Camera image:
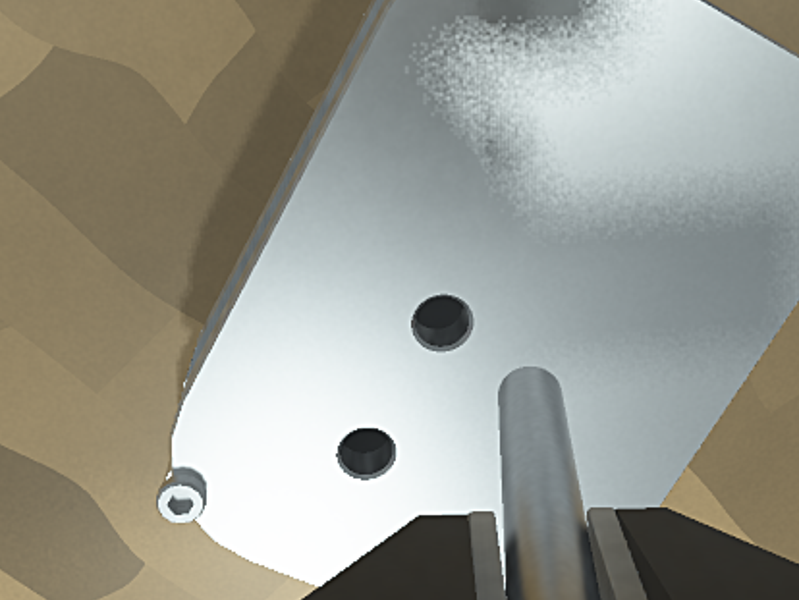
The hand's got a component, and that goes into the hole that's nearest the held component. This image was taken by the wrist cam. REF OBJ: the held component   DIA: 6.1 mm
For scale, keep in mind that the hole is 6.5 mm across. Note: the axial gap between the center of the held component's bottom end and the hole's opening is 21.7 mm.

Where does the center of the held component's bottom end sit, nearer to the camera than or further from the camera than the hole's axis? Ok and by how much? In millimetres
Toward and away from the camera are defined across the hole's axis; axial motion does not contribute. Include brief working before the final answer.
Tip at (529, 392), hole at (442, 323)
Gap along the axis ≈ 21.7 mm
Pushed straight in, it lands at (491, 301)
Its miss has a component of 5.1 px nearer to the camera
Scale that way ≈ 7.75 px/mm
Offset = 5.1 / 7.75 = 0.7 mm
Answer: nearer, 0.7 mm
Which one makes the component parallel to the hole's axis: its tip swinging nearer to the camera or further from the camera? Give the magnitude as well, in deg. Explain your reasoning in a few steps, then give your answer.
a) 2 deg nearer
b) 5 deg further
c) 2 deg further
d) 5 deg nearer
If it were straight, the component would be seen about 31° from end-on
It's seen about 26° from end-on
Its rear end leans 31 - 26 = 5° nearer to the camera, so its tip points further from the camera
Answer: d
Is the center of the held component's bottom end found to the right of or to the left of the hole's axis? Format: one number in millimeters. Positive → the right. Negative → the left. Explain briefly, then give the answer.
Tip at (529, 392), hole at (442, 323)
Gap along the axis ≈ 21.7 mm
Pushed straight in, it lands at (491, 301)
Its miss has a component of 53.2 px to the right
Scale that way ≈ 8.52 px/mm
Offset = 53.2 / 8.52 = 6.2 mm
Answer: +6.2
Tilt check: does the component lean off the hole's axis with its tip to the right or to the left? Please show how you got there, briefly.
Tip at (529, 392)
20 mm back along its center line: (543, 511)
If it were straight, that would be at (585, 523)
The difference has a component of 36.0 px to the left
At about 13.32 px/mm, that's 36.0 / 13.32 = 2.7 mm
Its rear end leans asin(2.7 / 20) = 8° that way, so its tip points to the right
Answer: right
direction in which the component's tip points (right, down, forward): [0.07, -0.24, 0.97]
